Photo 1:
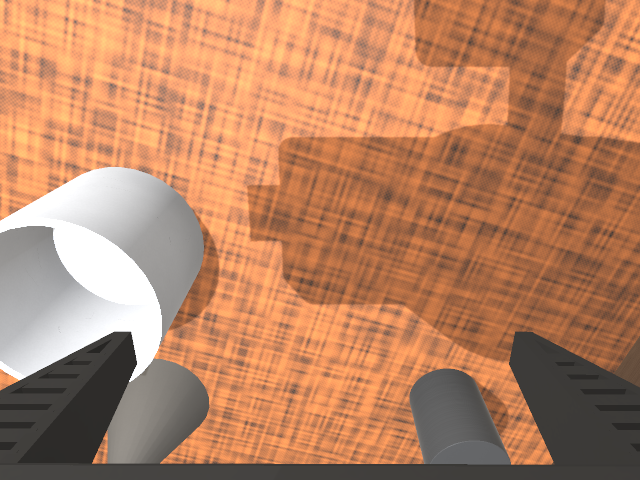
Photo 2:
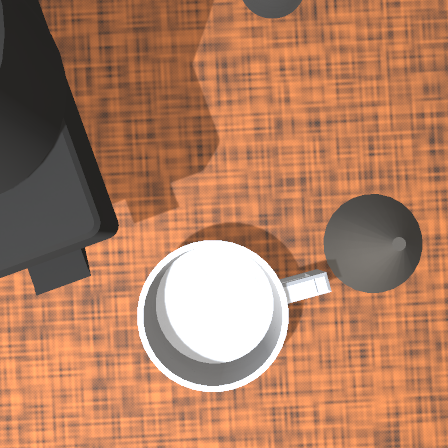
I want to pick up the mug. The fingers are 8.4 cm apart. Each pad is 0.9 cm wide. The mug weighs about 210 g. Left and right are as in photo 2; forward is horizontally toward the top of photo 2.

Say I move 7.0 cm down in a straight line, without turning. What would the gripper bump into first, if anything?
Nothing
